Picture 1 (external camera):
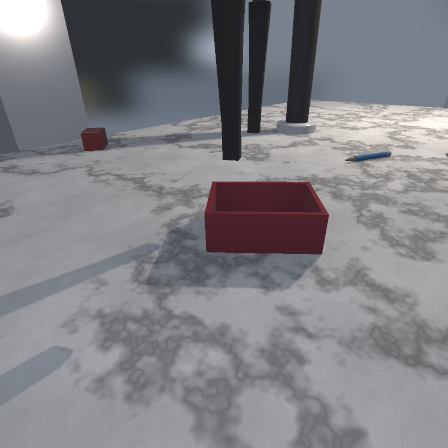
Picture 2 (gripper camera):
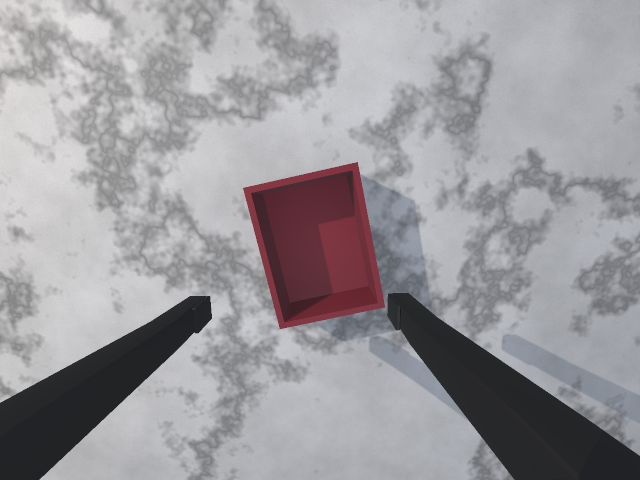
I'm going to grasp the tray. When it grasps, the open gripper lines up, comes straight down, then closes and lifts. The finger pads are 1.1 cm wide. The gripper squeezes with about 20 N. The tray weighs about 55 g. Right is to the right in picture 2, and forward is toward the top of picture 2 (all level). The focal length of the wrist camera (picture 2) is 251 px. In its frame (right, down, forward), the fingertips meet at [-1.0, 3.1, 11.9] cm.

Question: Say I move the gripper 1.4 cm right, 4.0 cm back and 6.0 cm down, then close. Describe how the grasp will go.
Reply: The fingers miss it, and close on air.
